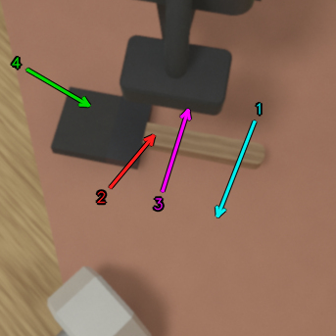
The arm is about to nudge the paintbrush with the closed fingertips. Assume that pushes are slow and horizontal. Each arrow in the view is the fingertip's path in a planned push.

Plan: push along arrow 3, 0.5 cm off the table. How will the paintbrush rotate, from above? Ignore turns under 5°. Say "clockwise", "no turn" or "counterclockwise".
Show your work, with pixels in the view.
The push goes from (162, 190) to (187, 110).
In the view, it goes mostly up.
The center of mass is at (137, 133).
The push's line passes right of the center of mass.
Pushing up, right of the center of mass, turns it counterclockwise.
Answer: counterclockwise
